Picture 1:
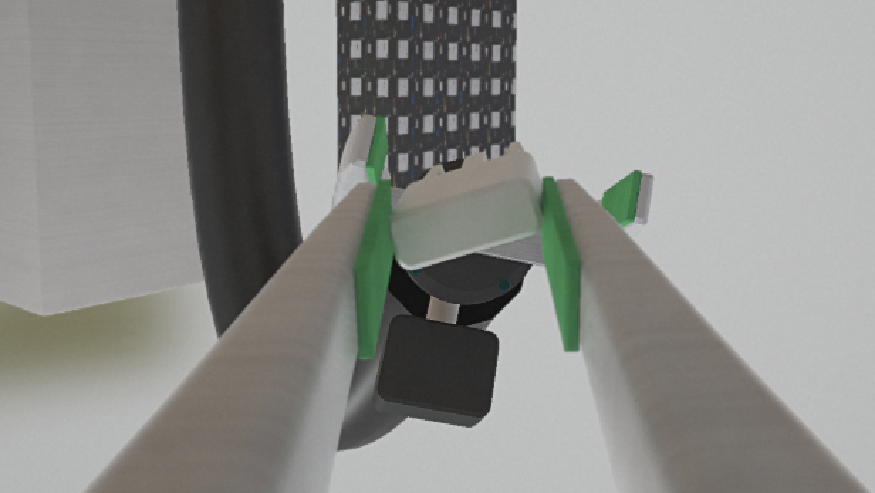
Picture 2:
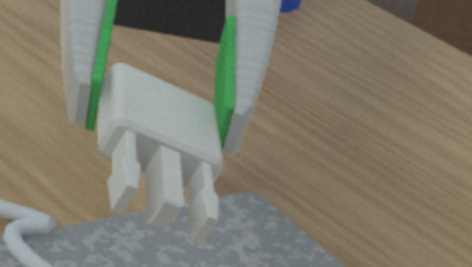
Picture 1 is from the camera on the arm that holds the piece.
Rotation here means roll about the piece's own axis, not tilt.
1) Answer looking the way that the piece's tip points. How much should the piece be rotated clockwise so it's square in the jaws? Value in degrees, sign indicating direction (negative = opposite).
+17
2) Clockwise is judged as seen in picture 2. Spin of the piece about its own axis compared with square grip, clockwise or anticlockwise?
clockwise
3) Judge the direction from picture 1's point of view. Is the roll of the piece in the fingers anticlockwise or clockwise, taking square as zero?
anticlockwise
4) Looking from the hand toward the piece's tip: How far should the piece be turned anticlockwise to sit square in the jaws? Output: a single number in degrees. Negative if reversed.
-17
